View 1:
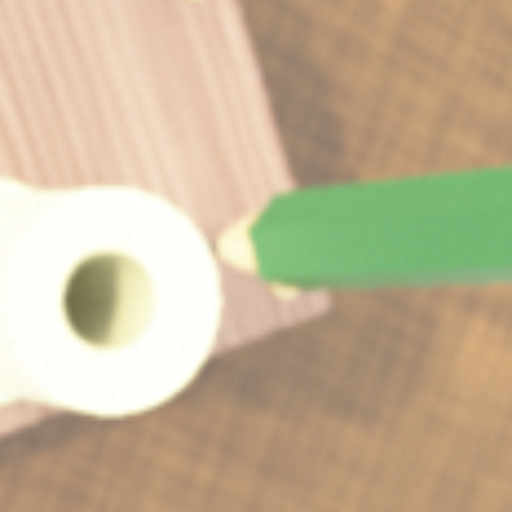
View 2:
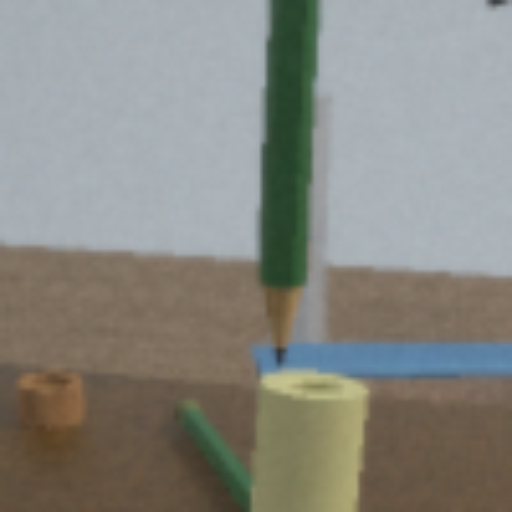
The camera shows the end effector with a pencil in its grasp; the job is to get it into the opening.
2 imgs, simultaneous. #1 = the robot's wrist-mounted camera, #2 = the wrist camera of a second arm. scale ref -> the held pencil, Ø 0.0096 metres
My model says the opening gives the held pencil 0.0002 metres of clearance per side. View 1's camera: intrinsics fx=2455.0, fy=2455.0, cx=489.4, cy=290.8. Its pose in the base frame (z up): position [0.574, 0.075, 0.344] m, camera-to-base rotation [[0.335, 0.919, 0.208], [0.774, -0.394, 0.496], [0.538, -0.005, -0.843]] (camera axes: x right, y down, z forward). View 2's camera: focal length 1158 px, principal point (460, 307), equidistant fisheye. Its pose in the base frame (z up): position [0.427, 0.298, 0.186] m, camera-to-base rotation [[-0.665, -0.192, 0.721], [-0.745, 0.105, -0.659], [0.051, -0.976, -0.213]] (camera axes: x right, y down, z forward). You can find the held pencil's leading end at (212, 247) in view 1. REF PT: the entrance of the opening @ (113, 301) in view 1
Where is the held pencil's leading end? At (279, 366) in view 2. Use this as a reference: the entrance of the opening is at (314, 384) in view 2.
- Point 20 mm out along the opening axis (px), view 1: (186, 306)
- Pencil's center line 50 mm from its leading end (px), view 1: (477, 227)
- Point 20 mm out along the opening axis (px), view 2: (323, 288)
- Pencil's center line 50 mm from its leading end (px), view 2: (289, 111)
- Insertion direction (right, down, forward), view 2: [-0.11, 0.98, 0.16]
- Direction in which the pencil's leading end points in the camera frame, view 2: [-0.07, 0.97, 0.22]
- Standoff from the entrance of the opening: 4.9 mm
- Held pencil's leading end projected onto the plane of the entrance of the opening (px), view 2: (277, 390)
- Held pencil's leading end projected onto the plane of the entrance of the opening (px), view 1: (194, 247)

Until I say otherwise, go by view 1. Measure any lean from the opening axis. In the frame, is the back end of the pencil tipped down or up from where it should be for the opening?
up

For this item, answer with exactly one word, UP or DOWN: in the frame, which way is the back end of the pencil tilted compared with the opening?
UP

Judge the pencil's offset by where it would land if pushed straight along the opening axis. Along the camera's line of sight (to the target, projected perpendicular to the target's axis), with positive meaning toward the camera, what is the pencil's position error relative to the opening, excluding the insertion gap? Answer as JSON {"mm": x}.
{"mm": -8.3}

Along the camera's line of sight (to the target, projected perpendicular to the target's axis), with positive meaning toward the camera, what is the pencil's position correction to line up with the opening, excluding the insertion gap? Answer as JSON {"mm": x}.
{"mm": 8.3}

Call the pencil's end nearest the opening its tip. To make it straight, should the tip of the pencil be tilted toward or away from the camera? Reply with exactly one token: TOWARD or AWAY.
AWAY

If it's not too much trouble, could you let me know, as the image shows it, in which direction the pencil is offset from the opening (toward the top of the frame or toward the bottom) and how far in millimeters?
Toward the top of the frame, 5.7 mm

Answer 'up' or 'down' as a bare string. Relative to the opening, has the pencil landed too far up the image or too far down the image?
up

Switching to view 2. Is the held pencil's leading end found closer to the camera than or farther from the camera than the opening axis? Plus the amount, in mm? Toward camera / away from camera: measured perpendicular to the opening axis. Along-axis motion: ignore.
Closer, 7.1 mm

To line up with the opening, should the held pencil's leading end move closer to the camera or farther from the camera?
Farther
